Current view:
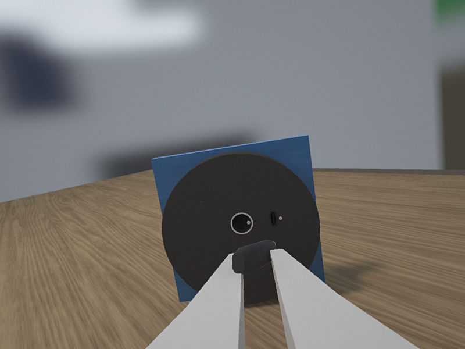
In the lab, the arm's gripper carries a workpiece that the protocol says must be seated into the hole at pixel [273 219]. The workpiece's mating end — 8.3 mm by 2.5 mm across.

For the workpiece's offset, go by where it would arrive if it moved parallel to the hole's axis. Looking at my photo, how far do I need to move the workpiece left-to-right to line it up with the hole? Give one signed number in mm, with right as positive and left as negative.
+4.8 mm

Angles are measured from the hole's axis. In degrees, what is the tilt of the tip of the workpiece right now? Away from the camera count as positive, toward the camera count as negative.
+22°

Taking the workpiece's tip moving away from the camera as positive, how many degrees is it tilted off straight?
22°

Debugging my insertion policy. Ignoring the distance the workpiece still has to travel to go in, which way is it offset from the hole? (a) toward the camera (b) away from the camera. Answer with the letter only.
b

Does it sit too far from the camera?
Yes.

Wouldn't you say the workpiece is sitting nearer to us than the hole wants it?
No

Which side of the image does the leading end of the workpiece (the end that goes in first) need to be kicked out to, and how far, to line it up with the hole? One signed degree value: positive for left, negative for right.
20°
